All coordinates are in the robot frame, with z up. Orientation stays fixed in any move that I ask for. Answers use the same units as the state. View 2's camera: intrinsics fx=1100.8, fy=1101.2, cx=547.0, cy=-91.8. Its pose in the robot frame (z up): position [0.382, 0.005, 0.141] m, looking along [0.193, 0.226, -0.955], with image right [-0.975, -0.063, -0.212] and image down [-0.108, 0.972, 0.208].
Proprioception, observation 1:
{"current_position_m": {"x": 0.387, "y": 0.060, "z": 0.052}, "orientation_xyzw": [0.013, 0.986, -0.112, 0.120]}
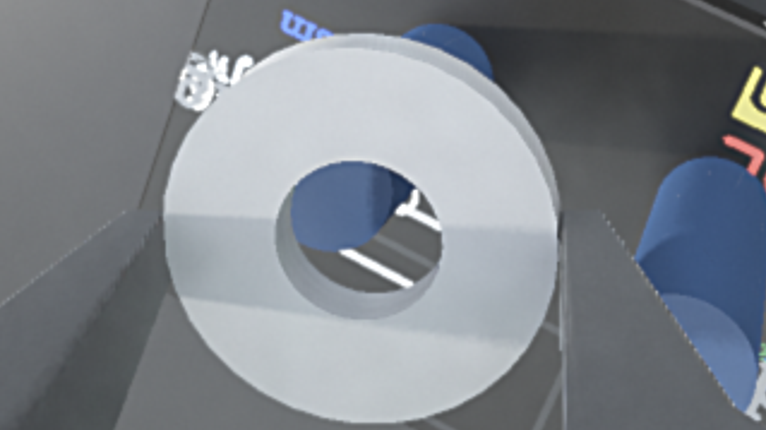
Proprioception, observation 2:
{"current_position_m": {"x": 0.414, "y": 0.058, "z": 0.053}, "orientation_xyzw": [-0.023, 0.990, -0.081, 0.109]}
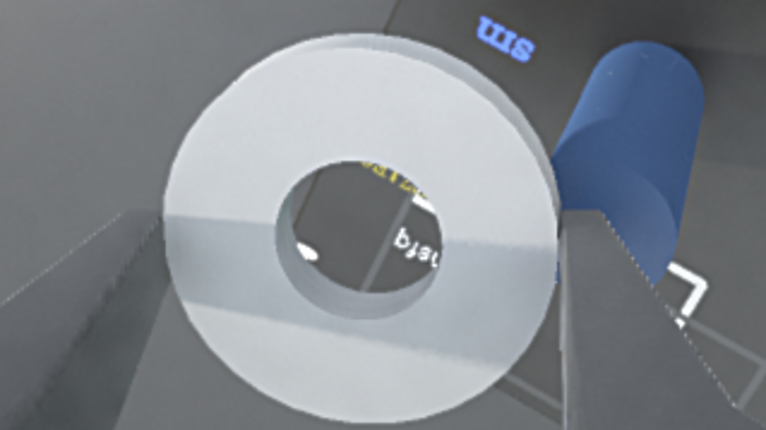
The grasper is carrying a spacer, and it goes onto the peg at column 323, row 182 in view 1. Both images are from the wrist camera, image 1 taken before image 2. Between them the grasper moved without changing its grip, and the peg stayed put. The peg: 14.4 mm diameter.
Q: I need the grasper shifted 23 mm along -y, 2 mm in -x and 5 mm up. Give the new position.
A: {"x": 0.412, "y": 0.035, "z": 0.058}
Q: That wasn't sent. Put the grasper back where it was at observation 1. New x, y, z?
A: {"x": 0.387, "y": 0.060, "z": 0.052}
